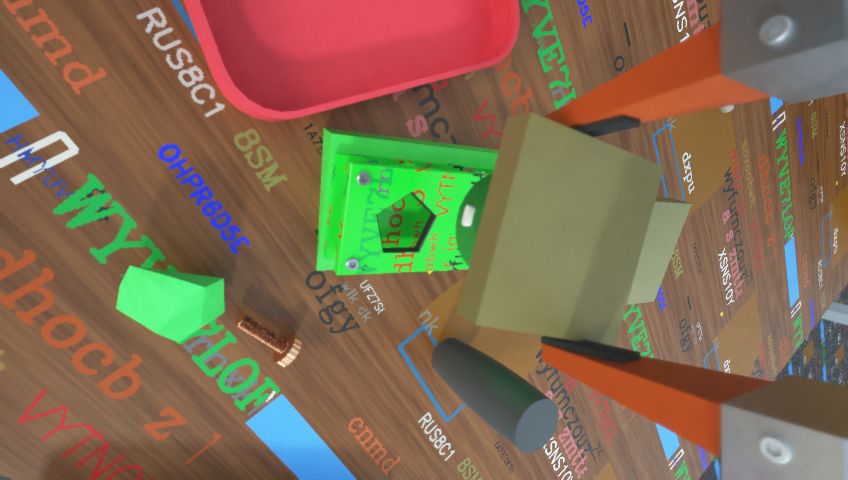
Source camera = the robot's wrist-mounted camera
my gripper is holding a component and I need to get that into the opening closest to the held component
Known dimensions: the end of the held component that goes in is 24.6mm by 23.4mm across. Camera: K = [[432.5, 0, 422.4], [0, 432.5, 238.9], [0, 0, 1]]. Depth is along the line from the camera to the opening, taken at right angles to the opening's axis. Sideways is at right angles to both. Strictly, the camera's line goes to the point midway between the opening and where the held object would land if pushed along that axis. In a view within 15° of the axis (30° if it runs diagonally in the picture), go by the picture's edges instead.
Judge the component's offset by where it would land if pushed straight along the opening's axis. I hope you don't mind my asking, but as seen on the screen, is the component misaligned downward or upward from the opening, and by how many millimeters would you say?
Upward, 18 mm
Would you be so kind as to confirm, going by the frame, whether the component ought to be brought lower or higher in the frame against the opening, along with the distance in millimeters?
Lower, 18 mm
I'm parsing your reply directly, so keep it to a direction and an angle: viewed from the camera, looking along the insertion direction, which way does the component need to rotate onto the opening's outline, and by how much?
counterclockwise 11°
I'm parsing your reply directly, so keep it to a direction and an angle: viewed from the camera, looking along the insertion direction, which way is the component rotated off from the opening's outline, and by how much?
clockwise 11°
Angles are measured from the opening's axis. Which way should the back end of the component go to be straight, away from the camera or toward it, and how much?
Away from the camera, 13 degrees.
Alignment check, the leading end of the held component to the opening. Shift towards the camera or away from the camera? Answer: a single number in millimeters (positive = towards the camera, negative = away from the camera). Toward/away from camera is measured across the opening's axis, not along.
7
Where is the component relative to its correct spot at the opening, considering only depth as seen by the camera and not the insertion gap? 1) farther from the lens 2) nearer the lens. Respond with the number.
1
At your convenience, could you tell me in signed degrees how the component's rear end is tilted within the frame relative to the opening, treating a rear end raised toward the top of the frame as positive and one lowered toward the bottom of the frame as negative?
+8°
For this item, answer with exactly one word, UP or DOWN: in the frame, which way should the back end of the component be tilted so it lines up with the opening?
DOWN
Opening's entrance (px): (406, 226)
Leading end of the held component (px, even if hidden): (477, 221)
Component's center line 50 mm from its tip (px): (563, 237)
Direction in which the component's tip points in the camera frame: [-0.37, -0.13, 0.92]
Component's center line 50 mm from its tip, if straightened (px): (573, 276)
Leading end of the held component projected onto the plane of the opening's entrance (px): (440, 200)
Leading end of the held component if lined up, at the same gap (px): (438, 251)
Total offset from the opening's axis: 19 mm
